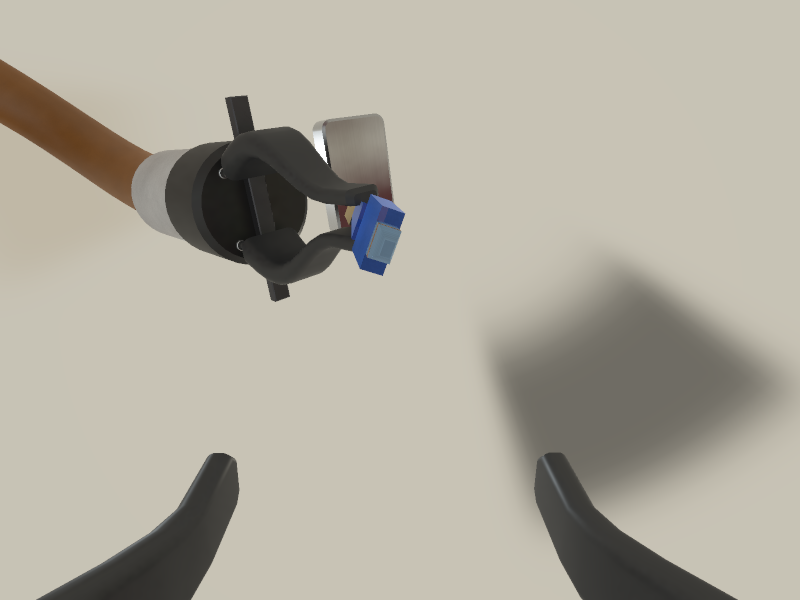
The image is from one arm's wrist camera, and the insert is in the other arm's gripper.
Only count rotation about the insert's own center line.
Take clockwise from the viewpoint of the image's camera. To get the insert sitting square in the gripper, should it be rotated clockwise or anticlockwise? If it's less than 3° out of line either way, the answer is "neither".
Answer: anticlockwise
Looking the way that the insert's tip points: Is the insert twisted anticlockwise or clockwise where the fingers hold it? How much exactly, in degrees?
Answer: anticlockwise, 27°
